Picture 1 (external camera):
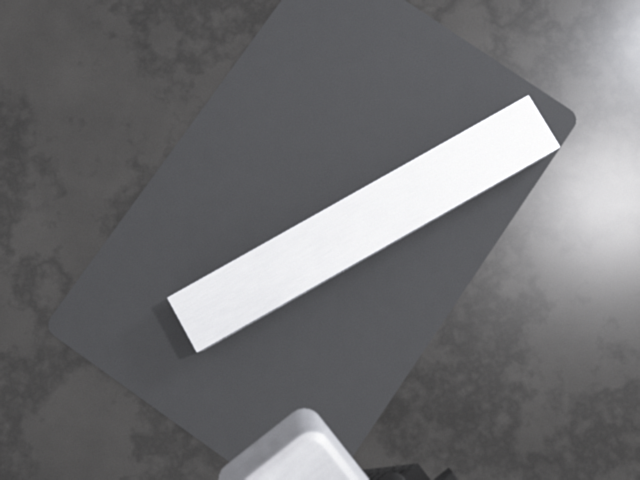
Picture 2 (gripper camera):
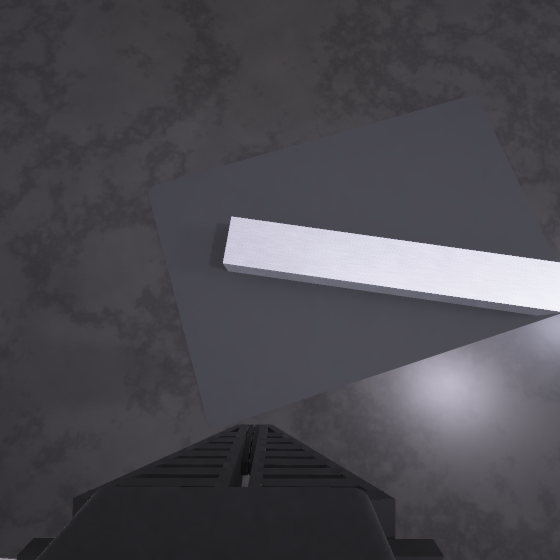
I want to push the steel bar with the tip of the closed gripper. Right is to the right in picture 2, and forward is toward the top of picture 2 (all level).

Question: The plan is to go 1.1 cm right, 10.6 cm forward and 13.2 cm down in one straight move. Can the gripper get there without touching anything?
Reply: No.
